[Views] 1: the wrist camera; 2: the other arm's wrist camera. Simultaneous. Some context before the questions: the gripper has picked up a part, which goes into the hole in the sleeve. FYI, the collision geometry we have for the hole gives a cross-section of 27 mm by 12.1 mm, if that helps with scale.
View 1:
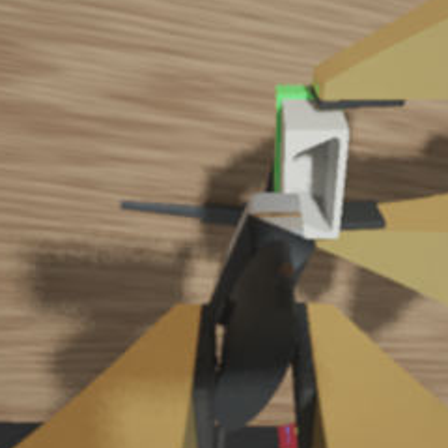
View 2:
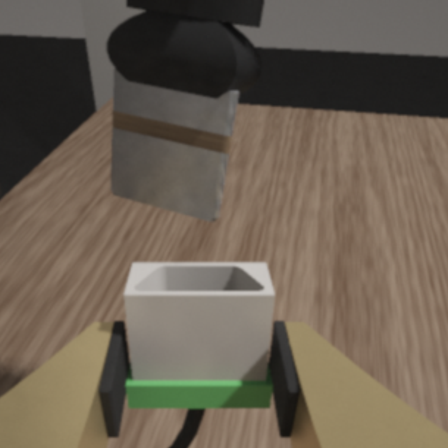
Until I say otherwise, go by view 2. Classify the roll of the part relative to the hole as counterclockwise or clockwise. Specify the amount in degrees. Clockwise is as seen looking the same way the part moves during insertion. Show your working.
Across its tip, its midline runs from [124, 190] to [221, 216]
Matched to the hole, that would run from [117, 195] to [224, 210]
So it's rolled about 23° clockwise
Answer: clockwise, 23°
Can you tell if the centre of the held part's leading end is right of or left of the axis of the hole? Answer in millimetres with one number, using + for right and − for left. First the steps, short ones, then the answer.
Tip at [171, 202], hole at [199, 277]
Gap along the axis ≈ 11.5 mm
Pushed straight in, it lands at [173, 250]
Its miss has a component of 25.4 px left
Scale that way ≈ 4.4 px/mm
Offset = 25.4 / 4.4 = 5.8 mm
Answer: -5.8
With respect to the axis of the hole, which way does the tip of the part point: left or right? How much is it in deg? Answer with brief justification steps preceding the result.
Tip at [171, 202]
30 mm back along its center line: [187, 46]
If it were straight, that would be at [166, 44]
The difference has a component of 21.5 px right
At about 5.29 px/mm, that's 21.5 / 5.29 = 4.1 mm
Its rear end leans asin(4.1 / 30) = 8° that way, so its tip points left
Answer: left, 8°
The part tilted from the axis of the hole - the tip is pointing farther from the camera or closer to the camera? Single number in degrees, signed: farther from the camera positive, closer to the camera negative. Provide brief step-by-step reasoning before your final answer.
If it were straight, the part would be seen about 72° from end-on
It's seen about 73° from end-on
Its rear end leans 73 - 72 = 1° farther from the camera, so its tip points closer to the camera
Answer: -1
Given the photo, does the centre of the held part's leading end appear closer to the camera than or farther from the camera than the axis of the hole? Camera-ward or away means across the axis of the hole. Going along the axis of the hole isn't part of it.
farther
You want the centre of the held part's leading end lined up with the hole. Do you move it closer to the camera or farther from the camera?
closer
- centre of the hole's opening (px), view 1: [313, 187]
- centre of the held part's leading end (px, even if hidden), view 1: [259, 231]
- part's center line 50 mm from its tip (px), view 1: [255, 336]
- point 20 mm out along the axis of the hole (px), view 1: [320, 225]
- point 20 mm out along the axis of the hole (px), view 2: [199, 182]
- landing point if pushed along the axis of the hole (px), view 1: [258, 209]
